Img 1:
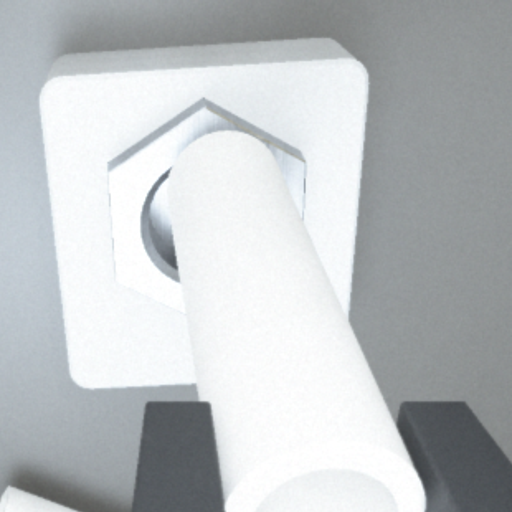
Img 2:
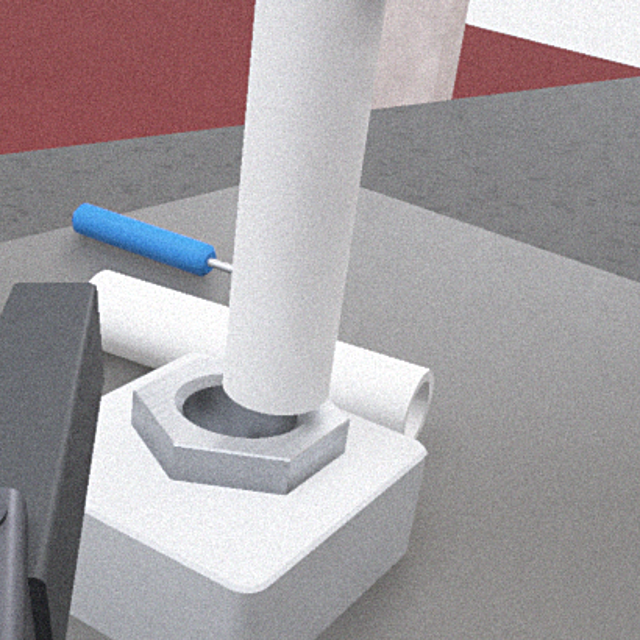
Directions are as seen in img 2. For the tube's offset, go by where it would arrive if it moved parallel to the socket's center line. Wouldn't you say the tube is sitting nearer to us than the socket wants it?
No
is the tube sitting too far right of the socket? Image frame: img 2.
yes
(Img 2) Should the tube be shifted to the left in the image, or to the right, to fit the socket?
It should be shifted to the left.
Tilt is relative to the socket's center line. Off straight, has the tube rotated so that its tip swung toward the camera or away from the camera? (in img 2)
Away from the camera
